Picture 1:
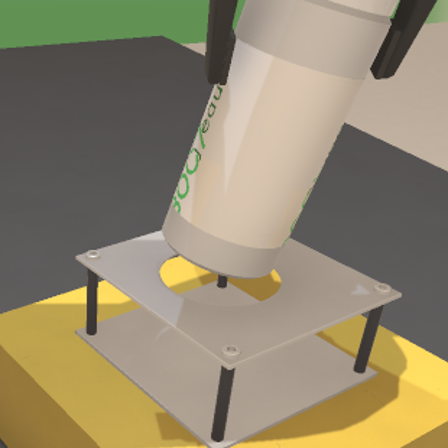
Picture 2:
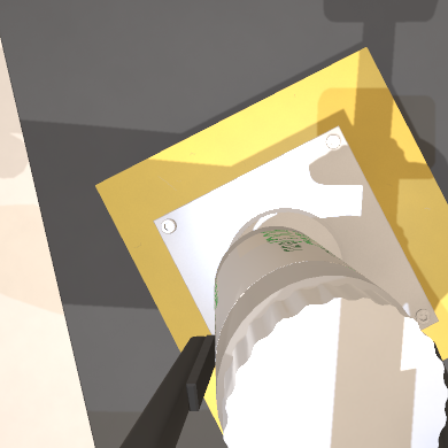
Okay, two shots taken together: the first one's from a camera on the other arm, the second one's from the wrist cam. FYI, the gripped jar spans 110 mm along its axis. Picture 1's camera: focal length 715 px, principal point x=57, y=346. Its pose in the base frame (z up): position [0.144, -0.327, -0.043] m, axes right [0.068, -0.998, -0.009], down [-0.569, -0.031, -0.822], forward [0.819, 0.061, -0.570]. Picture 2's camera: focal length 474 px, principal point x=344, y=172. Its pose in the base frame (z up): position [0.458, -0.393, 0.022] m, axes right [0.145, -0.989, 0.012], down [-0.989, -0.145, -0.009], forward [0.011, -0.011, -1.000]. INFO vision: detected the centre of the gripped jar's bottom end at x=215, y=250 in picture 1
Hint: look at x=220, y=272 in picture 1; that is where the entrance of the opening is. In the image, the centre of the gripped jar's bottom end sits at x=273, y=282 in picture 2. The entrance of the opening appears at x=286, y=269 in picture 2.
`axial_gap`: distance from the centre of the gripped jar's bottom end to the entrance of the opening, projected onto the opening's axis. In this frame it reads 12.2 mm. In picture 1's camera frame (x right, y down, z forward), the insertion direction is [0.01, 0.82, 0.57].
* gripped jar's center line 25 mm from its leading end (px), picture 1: x=239, y=194
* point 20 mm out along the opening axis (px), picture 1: x=226, y=229
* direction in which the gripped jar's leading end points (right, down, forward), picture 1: [-0.25, 0.80, 0.55]
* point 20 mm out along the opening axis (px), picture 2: x=280, y=278
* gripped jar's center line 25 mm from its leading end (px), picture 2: x=281, y=298
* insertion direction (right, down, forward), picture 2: [-0.01, 0.01, 1.00]
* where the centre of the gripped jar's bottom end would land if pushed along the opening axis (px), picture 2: x=277, y=276
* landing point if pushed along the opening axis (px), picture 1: x=212, y=276

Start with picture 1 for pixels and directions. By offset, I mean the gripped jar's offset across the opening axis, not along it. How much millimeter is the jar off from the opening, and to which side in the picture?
3 mm to the left

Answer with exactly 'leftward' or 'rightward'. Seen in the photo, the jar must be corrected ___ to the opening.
rightward

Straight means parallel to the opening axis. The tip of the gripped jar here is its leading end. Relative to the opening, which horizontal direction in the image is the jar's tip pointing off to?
Left

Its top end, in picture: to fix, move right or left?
left

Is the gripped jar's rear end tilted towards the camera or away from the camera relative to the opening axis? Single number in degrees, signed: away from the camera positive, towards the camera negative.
4

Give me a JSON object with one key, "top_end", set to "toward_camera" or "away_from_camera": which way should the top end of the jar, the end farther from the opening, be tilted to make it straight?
{"top_end": "toward_camera"}

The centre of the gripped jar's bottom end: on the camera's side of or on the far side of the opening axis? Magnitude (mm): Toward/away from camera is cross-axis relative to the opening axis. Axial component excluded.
4 mm to the camera's side

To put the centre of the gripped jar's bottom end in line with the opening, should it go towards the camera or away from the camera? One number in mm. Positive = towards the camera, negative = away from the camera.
-4

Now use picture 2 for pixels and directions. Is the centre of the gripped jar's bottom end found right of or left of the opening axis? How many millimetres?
4 mm left

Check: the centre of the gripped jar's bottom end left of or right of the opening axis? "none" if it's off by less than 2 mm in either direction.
left
